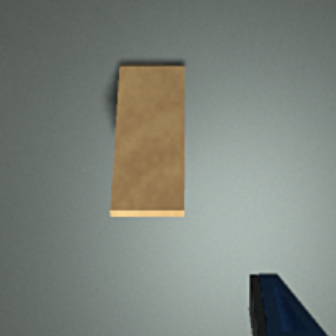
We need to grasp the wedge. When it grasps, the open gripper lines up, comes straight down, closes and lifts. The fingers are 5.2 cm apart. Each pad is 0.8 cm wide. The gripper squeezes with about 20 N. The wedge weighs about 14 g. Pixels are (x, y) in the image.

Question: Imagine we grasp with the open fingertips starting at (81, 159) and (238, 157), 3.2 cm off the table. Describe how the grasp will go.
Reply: It's held firmly, and lifts cleanly.
